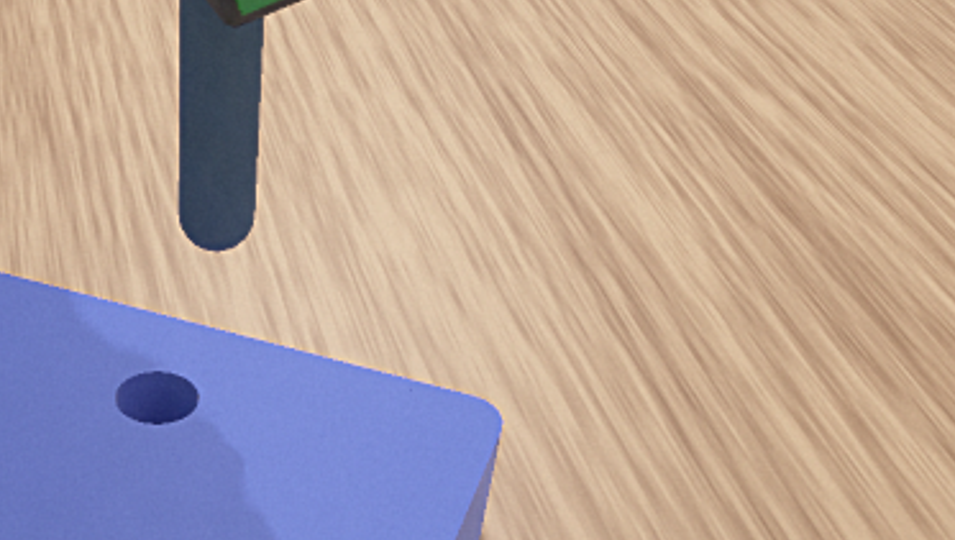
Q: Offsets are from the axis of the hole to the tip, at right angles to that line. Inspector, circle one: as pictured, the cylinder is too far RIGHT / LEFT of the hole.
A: Right
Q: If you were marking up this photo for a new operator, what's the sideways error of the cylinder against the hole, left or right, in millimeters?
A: Right, 6.0 mm
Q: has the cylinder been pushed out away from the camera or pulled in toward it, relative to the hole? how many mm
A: pulled in toward the camera, 6.3 mm
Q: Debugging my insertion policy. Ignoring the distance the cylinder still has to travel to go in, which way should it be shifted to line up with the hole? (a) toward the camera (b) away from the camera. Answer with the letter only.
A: b
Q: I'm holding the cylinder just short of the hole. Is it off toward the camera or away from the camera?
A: It's off toward the camera.
